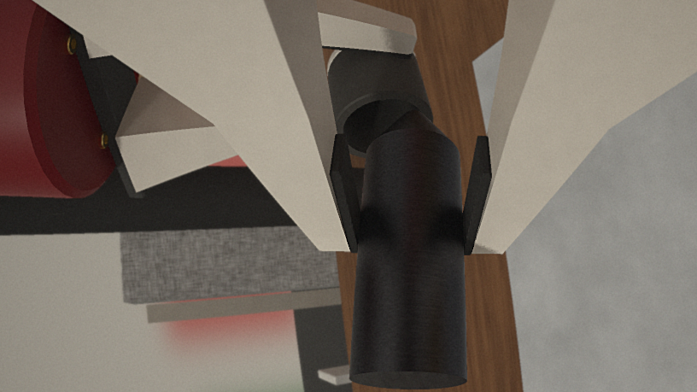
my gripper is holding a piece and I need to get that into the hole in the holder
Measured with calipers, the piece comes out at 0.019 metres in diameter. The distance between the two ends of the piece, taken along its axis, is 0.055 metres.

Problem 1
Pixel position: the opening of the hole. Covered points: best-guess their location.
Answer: [383, 128]

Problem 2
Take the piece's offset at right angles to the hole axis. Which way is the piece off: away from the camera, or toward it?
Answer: toward

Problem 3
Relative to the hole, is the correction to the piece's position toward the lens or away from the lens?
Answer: Away from the lens

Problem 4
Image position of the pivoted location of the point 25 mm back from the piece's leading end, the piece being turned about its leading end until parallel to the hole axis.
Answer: [438, 215]

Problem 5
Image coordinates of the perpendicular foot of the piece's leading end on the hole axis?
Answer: [388, 150]

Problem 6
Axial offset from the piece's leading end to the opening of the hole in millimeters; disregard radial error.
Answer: 7.1 mm

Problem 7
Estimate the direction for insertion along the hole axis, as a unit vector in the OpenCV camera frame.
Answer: [-0.18, -0.88, 0.44]

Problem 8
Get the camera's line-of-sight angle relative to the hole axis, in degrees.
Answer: 49

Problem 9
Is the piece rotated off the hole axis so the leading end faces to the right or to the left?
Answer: right

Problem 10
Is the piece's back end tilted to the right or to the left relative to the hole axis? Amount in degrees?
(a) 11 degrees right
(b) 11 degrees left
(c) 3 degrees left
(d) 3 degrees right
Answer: b

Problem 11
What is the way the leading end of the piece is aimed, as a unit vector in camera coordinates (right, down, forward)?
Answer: [0.02, -0.90, 0.44]

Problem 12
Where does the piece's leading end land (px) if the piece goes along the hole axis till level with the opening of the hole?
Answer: [408, 95]

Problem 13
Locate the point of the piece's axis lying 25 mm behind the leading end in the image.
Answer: [411, 217]

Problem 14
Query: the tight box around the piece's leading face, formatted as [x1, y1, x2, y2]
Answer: [403, 110, 424, 124]

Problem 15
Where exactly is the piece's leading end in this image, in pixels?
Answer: [413, 117]
